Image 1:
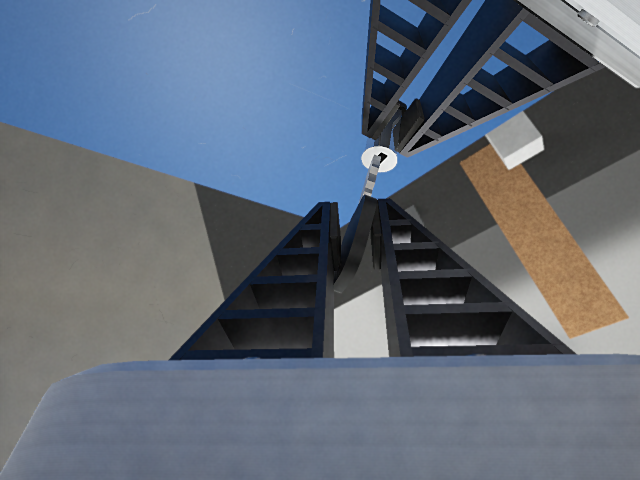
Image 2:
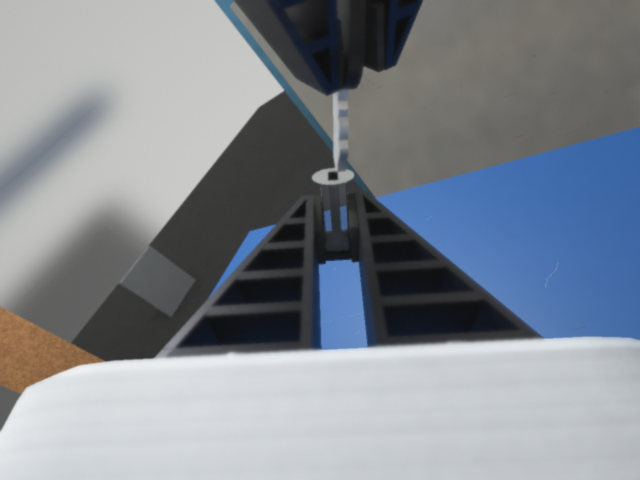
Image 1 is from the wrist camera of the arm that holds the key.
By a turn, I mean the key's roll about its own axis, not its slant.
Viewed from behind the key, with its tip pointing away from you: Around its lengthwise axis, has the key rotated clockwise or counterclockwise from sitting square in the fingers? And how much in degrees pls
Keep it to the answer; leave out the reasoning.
Clockwise, 17°
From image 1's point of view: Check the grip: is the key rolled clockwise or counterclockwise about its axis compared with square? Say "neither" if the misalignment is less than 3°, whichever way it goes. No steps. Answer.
Clockwise
